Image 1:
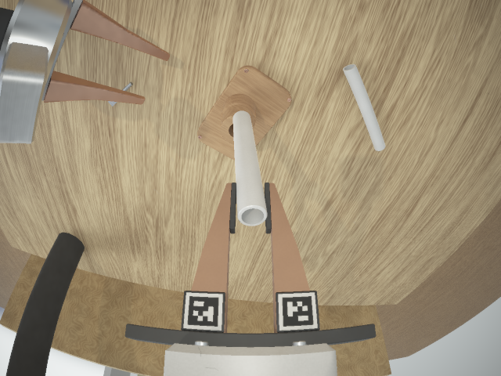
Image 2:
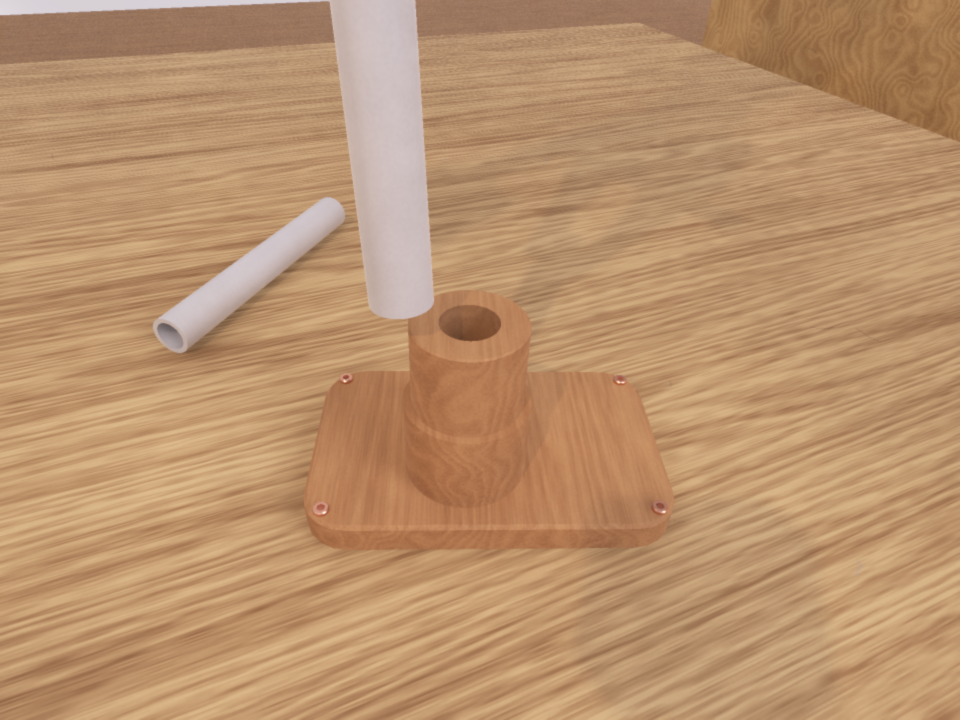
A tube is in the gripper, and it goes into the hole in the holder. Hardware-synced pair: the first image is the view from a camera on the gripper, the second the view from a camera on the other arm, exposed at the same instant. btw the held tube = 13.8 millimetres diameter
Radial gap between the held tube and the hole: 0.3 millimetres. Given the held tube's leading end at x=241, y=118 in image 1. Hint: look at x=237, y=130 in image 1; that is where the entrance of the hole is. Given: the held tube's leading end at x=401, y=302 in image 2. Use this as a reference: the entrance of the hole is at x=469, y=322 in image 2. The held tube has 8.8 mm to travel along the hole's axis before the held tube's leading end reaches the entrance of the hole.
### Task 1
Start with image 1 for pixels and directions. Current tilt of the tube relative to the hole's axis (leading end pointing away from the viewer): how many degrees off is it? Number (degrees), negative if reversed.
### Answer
+1

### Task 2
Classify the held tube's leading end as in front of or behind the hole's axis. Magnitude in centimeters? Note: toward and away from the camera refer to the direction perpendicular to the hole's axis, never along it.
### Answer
1.56 cm in front

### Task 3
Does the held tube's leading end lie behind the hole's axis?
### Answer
No
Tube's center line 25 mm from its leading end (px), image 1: x=243, y=133
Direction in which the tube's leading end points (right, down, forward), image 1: [-0.07, -0.64, 0.77]
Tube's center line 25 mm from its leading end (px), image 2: x=390, y=188
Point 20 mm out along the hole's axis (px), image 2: x=472, y=244
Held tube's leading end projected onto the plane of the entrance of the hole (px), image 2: x=403, y=335
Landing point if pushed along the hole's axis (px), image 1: x=242, y=114

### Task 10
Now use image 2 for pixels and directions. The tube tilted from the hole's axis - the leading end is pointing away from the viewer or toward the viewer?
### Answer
Toward
